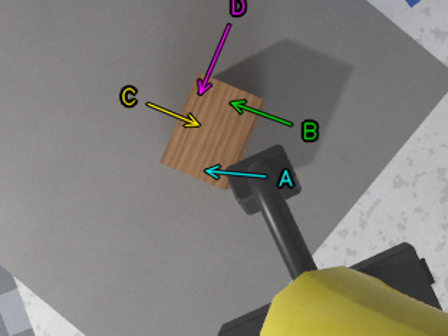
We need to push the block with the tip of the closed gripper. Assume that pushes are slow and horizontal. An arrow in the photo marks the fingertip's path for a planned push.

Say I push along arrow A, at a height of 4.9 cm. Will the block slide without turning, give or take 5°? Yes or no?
No
